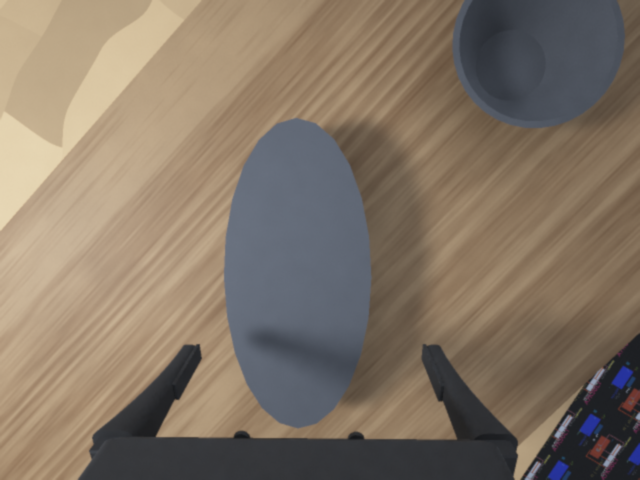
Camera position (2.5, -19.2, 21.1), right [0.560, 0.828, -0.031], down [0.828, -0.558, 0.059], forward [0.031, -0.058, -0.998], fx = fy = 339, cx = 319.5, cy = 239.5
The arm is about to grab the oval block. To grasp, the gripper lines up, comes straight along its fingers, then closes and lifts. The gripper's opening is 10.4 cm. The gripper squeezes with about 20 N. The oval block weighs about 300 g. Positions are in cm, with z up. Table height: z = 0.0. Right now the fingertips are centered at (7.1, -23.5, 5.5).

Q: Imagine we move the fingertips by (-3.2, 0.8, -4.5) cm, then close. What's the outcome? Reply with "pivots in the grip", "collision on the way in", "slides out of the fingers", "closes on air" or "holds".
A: holds
